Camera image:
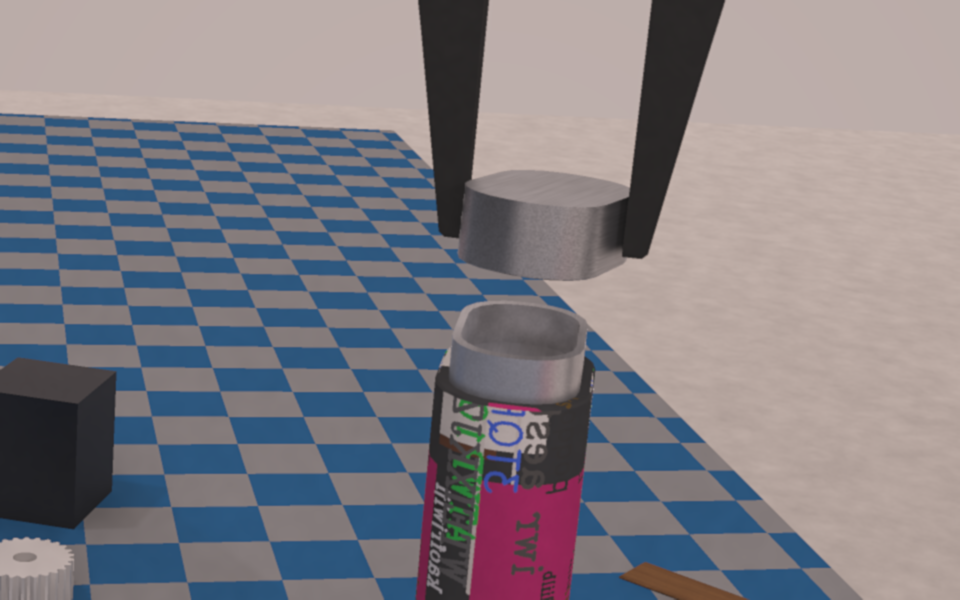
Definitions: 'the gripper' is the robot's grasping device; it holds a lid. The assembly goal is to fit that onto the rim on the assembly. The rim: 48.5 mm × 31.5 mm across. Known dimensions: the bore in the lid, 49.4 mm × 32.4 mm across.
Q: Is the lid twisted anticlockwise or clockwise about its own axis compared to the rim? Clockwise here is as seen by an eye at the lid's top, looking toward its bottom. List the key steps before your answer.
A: Across its bottom, its midline runs from [478, 245] to [610, 271]
Matched to the rim, that would run from [472, 248] to [614, 267]
So it's rolled about 17° clockwise
Answer: clockwise

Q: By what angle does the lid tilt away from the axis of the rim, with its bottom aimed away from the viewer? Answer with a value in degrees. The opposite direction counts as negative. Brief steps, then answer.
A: If it were straight, the lid would be seen about 76° from end-on
It's seen about 78° from end-on
Its top leans 78 - 76 = 2° away from the viewer, so its bottom points toward the viewer
Answer: -2

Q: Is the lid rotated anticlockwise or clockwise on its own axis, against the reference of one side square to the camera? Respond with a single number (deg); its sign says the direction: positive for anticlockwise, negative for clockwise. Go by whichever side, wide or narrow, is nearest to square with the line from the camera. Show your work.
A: Across its bottom, its midline runs from [478, 245] to [610, 271]
Square to the camera, that would run from [472, 249] to [614, 266]
So it's rolled about 20° clockwise
Answer: -20

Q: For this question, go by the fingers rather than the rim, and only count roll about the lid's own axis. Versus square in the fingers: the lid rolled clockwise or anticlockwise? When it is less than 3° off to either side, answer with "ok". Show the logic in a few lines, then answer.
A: Across its bottom, its midline runs from [478, 245] to [610, 271]
Square in the fingers, that would run from [472, 248] to [614, 267]
So it's rolled about 17° clockwise
Answer: clockwise

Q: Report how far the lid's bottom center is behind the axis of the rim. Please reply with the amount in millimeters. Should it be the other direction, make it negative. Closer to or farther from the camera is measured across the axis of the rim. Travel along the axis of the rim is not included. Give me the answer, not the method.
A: 25.1

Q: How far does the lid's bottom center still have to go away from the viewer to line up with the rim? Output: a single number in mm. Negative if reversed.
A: -25.1

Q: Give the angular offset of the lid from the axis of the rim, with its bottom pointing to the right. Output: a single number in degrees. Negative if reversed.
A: -1

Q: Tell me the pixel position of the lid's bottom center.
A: [543, 257]

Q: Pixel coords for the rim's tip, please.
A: [521, 329]

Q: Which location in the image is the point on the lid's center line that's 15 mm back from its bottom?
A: [550, 200]

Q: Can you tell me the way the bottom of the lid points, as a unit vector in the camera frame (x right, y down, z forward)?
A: [-0.11, 0.97, 0.23]

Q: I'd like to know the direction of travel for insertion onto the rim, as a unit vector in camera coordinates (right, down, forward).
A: [-0.09, 0.96, 0.27]

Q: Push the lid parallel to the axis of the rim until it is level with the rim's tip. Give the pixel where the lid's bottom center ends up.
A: [538, 302]

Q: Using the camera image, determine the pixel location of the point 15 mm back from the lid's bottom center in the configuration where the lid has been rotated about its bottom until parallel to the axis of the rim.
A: [549, 200]

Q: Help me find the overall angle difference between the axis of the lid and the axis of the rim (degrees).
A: 3°
